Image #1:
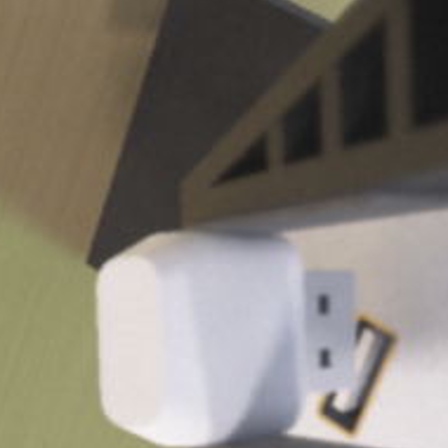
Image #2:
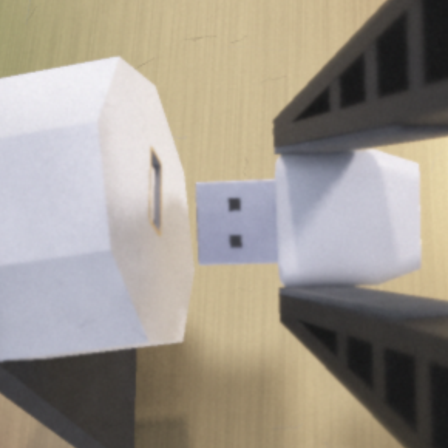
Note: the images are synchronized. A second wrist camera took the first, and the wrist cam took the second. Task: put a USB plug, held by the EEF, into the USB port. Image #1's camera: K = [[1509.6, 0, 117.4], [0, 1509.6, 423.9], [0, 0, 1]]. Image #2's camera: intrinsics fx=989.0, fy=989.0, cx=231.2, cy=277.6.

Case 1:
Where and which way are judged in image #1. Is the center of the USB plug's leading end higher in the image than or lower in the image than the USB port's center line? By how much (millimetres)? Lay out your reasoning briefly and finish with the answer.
Leading end at (338, 329), USB port at (356, 376)
Gap along the axis ≈ 6.7 mm
Pushed straight in, it lands at (373, 320)
Its miss has a component of 48.4 px up in the image
Scale that way ≈ 9.46 px/mm
Offset = 48.4 / 9.46 = 5.1 mm
So: 5.1 mm higher

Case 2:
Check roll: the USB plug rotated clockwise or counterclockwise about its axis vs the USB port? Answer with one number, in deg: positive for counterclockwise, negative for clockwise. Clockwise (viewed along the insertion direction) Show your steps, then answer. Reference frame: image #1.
Across its leading end, its midline runs from (336, 270) to (339, 388)
Matched to the USB port, that would run from (362, 277) to (314, 380)
So it's rolled about 31° counterclockwise
So: 31

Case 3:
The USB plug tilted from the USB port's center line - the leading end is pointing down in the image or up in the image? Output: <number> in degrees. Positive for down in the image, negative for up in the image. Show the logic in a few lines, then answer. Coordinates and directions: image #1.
Leading end at (338, 329)
30 mm back along its center line: (142, 341)
If it were straight, that would be at (150, 378)
The difference has a component of 37.7 px up in the image
At about 11.5 px/mm, that's 37.7 / 11.5 = 3.3 mm
Its tail end leans asin(3.3 / 30) = 6° that way, so its leading end points down in the image
So: 6

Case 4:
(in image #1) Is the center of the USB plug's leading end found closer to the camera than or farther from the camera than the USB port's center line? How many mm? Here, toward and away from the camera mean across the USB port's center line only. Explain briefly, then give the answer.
Image #1: leading end at (338, 329), USB port at (356, 376)
Image #2: leading end at (199, 223), USB port at (155, 190)
Let g be the gap along the axis, d the offset away from image #1's camera, and s the offset downward in image #1
s ≈ -5.1 mm
In image #1 it looks 0.4 mm out along the axis: 0.55 g + 0.83 d + 0.02 s = 0.4
In image #2 it looks 5.6 mm out along the axis: 0.96 g + 0.27 d - 0.05 s = 5.6
Solving: g = 6.6 mm, d = -3.8 mm
So: 3.8 mm closer
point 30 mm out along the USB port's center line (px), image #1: (181, 429)
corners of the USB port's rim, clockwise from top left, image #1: (359, 315), (395, 337), (352, 435), (319, 412)
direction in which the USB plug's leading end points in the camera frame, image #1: [0.68, -0.08, 0.73]
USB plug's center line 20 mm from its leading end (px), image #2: (336, 219)
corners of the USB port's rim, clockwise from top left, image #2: (151, 148), (161, 164), (159, 233), (149, 218)
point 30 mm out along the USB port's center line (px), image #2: (354, 160)
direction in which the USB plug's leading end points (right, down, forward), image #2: [-0.98, 0.02, 0.19]
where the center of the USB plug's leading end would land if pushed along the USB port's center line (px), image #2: (156, 230)

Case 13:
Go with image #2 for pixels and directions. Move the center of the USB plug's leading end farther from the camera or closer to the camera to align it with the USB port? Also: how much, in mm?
2.8 mm farther

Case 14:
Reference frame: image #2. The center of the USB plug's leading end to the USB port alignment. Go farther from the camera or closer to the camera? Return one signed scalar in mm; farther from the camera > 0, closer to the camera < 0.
2.8
